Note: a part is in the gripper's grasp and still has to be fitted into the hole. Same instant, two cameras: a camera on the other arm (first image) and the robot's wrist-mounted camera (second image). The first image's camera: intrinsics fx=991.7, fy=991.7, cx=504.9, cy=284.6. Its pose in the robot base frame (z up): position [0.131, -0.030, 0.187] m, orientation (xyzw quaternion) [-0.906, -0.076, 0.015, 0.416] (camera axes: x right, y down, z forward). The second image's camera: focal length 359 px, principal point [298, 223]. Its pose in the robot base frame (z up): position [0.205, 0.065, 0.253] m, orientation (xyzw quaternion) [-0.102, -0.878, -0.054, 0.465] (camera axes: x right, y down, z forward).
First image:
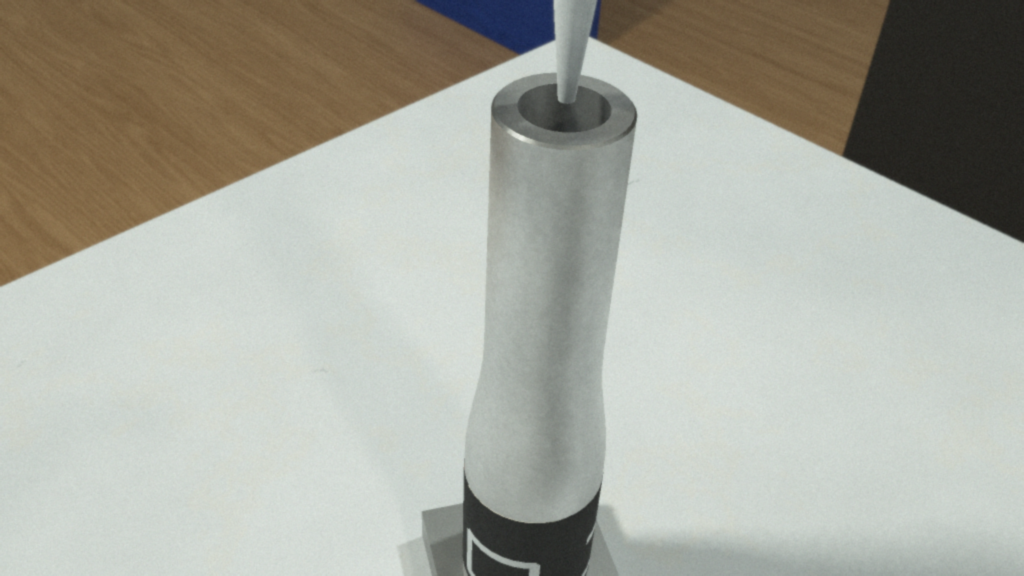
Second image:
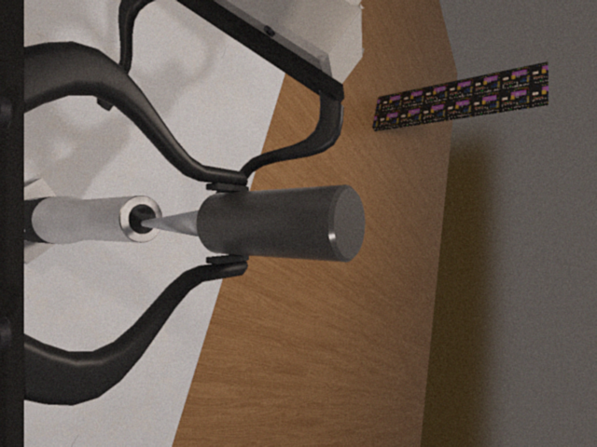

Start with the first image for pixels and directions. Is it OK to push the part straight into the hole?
Not yet. Move the part 1.8 mm nearer to the camera. Then guide it straight in.
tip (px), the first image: [566, 99]
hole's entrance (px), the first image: [564, 107]
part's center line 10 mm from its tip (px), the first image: [572, 28]
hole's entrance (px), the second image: [142, 219]
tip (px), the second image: [143, 223]
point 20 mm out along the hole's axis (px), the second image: [174, 218]
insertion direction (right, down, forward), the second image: [-0.83, 0.00, 0.56]
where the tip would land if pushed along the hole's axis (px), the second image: [143, 223]
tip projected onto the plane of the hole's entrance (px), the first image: [566, 100]
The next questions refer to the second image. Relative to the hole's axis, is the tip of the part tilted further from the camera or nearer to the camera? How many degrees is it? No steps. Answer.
0.0 deg
